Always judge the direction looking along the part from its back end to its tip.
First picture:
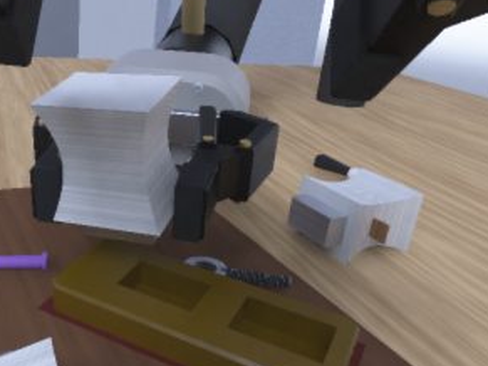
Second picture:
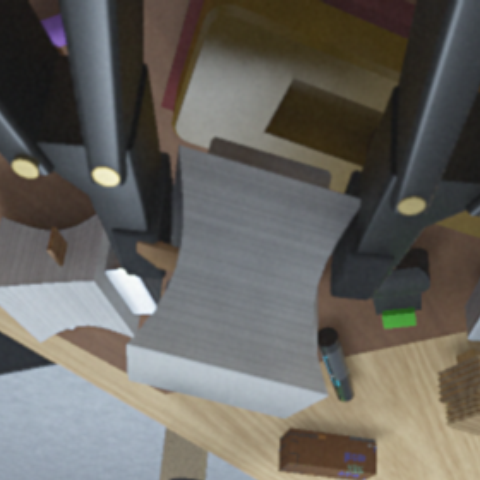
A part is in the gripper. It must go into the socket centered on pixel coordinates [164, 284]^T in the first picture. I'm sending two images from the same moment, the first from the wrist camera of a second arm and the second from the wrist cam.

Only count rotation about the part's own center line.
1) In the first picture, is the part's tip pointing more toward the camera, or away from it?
Away
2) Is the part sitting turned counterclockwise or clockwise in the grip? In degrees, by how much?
Clockwise, 9.3 deg
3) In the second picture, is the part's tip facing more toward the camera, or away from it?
Away
